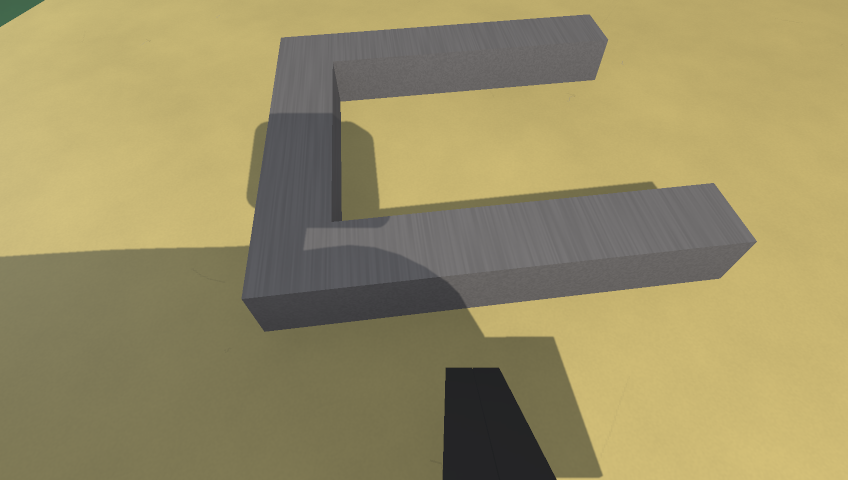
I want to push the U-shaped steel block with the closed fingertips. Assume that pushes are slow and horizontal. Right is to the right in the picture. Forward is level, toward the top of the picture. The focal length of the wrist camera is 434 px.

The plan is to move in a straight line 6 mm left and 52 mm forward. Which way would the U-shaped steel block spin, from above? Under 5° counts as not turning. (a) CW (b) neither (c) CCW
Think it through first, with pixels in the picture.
The push goes from (471, 388) to (440, 225).
In the picture, it goes mostly up.
The center of mass is at (426, 140). Projected to the push's height, it's at (426, 146).
The push's line passes through the center of mass.
Pushing up, through the center of mass, slides it with almost no turn.
Answer: b
